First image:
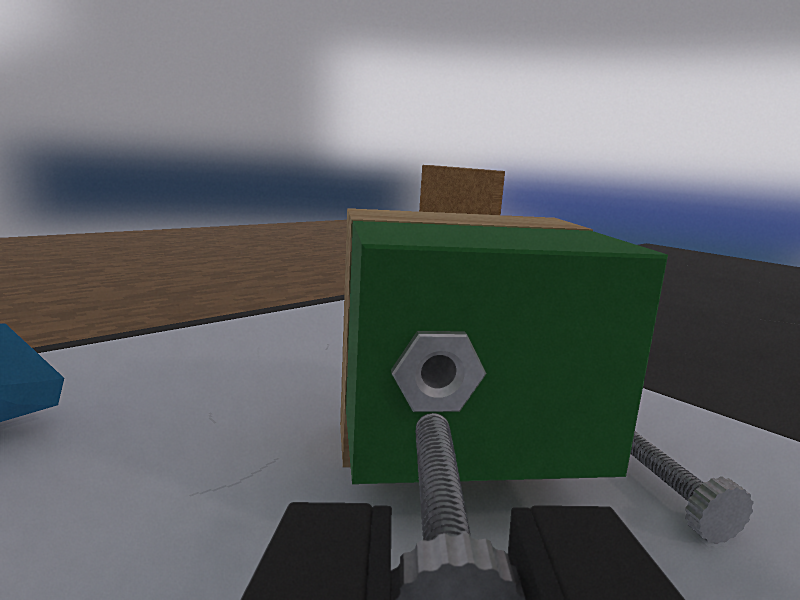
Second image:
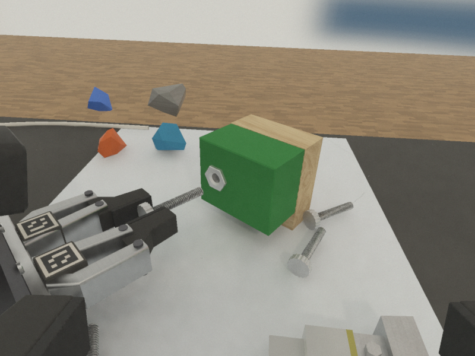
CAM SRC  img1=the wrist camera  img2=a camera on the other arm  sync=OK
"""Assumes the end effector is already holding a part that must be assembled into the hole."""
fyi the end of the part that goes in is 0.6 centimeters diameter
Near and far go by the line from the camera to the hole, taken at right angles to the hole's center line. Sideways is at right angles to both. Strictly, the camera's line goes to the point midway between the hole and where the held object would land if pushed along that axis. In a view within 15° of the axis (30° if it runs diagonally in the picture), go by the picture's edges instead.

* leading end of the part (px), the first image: [432, 428]
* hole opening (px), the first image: [440, 374]
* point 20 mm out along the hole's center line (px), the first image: [466, 426]
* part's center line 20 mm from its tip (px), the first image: [441, 497]
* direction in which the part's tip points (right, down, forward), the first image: [-0.01, -0.25, 0.97]
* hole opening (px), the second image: [214, 178]
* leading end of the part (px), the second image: [200, 190]
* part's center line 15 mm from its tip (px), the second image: [181, 199]
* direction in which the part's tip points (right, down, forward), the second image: [0.73, -0.33, 0.60]
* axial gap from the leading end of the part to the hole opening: 9.7 mm
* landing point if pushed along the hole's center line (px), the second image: [211, 184]
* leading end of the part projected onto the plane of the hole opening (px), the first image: [422, 403]
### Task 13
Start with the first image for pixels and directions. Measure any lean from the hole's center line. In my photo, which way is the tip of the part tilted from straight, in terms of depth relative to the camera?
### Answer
Away from the camera
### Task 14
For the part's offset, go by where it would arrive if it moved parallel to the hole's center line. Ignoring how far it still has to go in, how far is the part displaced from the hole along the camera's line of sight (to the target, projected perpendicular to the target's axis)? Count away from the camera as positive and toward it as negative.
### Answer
+4.0 mm
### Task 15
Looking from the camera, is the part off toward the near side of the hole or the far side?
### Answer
Far side
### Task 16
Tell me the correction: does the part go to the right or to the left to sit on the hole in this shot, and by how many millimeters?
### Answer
To the right, 5.2 millimeters
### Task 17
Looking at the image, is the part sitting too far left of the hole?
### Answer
Yes
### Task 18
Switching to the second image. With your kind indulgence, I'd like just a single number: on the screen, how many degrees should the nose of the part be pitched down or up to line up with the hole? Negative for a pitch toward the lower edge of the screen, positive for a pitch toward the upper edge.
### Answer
+5°
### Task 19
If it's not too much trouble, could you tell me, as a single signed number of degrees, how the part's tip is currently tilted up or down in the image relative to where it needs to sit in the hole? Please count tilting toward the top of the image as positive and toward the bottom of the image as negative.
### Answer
-5°
